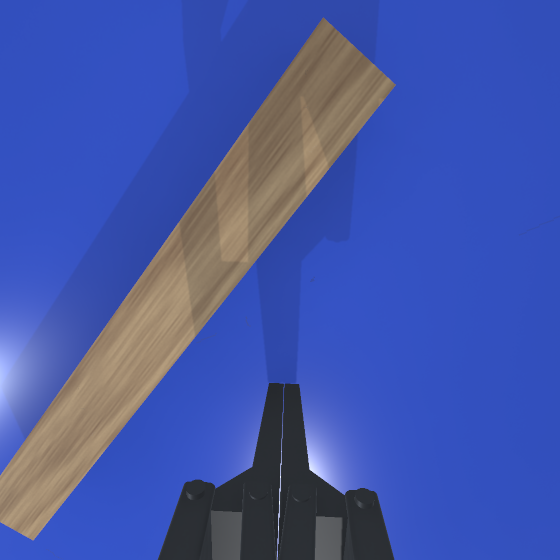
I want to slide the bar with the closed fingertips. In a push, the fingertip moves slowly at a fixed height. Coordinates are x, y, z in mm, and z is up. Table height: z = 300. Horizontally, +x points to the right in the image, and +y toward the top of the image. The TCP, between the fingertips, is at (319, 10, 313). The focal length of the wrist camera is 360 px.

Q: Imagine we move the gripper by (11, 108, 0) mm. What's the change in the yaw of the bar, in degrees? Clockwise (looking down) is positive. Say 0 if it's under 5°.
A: -10
